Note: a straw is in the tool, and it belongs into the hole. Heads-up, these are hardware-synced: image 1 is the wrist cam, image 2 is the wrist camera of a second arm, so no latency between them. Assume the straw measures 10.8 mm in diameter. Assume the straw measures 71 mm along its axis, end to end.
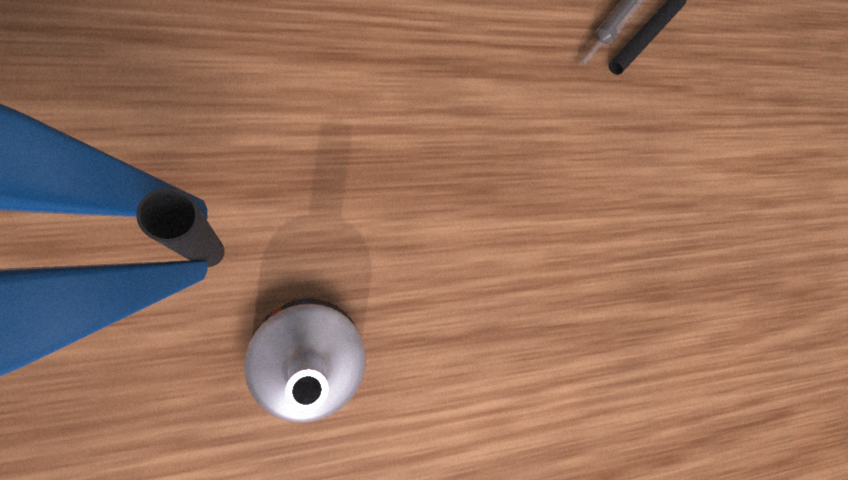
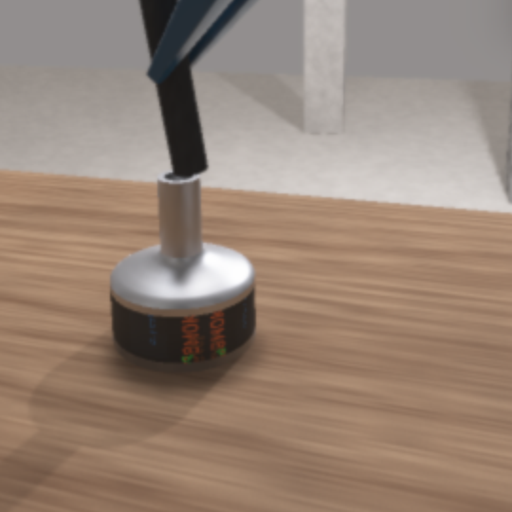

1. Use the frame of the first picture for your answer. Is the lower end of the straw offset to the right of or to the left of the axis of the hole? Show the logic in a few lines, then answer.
Tip at x=207, y=251, hole at x=307, y=390
Gap along the axis ≈ 23.2 mm
Pushed straight in, it lands at x=220, y=250
Its miss has a component of 87.0 px to the left
Scale that way ≈ 2.64 px/mm
Offset = 87.0 / 2.64 = 33.0 mm
Answer: left

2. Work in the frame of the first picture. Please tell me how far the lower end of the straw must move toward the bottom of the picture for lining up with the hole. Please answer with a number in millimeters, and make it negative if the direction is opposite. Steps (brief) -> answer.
Tip at x=207, y=251, hole at x=307, y=390
Gap along the axis ≈ 23.2 mm
Pushed straight in, it lands at x=220, y=250
Its miss has a component of 144.1 px toward the top of the picture
Scale that way ≈ 2.49 px/mm
Offset = 144.1 / 2.49 = 57.9 mm
Answer: 57.9

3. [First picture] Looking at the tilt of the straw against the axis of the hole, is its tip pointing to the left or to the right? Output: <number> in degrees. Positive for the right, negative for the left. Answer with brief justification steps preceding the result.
Tip at x=207, y=251
50 mm back along its center line: x=184, y=230
If it were straight, that would be at x=161, y=256
The difference has a component of 22.2 px to the right
At about 4.67 px/mm, that's 22.2 / 4.67 = 4.8 mm
Its rear end leans asin(4.8 / 50) = 6° that way, so its tip points to the left
Answer: -6

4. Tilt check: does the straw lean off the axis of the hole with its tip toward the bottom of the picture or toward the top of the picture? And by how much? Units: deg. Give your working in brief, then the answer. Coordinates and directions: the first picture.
Tip at x=207, y=251
50 mm back along its center line: x=184, y=230
If it were straight, that would be at x=161, y=256
The difference has a component of 26.5 px toward the top of the picture
At about 4.22 px/mm, that's 26.5 / 4.22 = 6.3 mm
Its rear end leans asin(6.3 / 50) = 7° that way, so its tip points toward the bottom of the picture
Answer: down, 7°
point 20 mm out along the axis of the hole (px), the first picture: x=307, y=408
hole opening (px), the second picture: x=178, y=176
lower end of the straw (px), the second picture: x=190, y=169
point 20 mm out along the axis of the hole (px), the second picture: x=176, y=126
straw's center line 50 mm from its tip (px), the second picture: x=159, y=4
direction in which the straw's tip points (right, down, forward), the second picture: [0.16, 0.94, 0.31]
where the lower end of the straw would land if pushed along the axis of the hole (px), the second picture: x=193, y=242
